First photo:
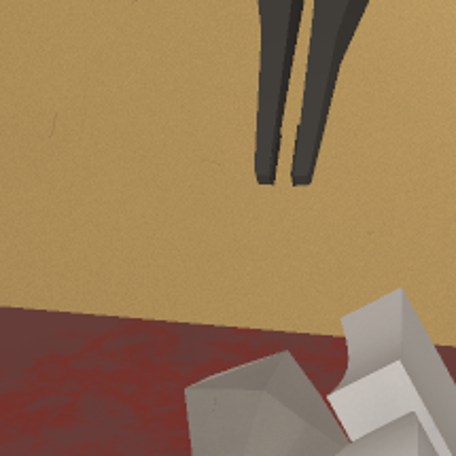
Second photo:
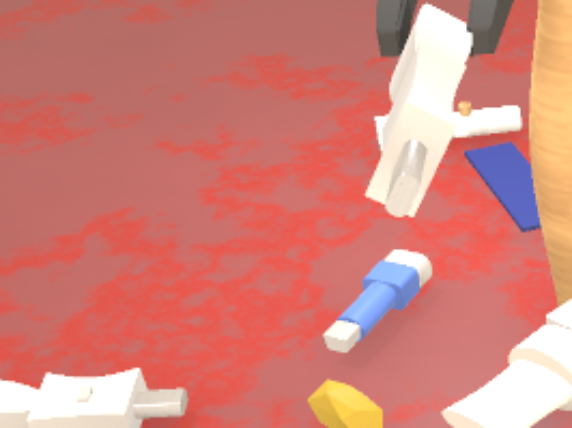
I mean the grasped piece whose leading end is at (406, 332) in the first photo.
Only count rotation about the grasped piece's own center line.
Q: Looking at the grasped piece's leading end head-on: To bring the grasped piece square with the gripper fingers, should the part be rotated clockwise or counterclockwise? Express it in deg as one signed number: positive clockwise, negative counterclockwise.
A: -30

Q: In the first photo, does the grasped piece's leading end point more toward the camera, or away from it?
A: Away
